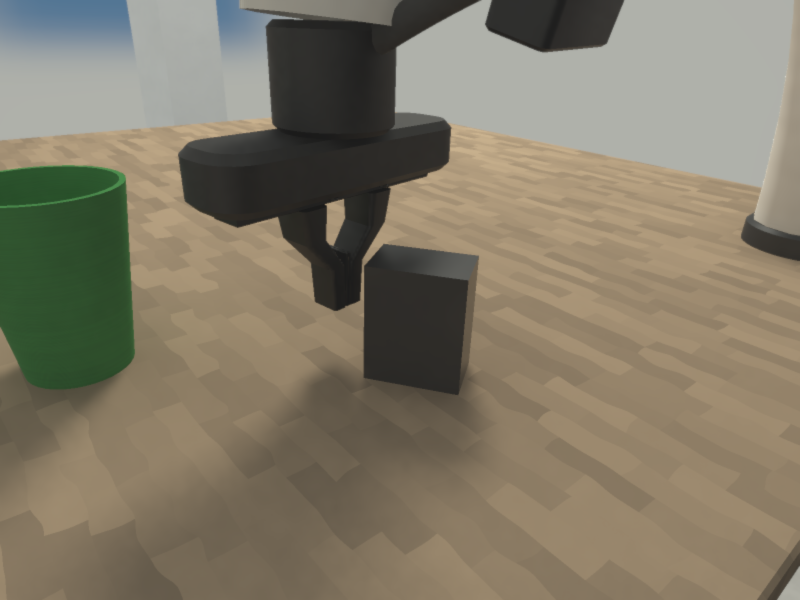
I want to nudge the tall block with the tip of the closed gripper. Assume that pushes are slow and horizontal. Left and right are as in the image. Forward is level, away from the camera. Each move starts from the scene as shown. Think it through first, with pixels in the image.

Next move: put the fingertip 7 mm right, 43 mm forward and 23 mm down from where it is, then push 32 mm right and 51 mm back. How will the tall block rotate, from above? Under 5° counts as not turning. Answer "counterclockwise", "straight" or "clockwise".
Center of mass: (420, 318)
Path: (356, 304) to (406, 346)
The line of the push goes through the center of mass.
The fingertip meets that side 47° from head-on, so it slides along it, and the force ends up right of the center of mass.
That turns it counterclockwise.
Answer: counterclockwise

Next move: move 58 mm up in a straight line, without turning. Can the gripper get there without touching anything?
Path of the gripper's tip: (337, 300) to (335, 197)
Height above the table: 32 mm to 91 mm
Nothing is in the way.
Answer: Yes.
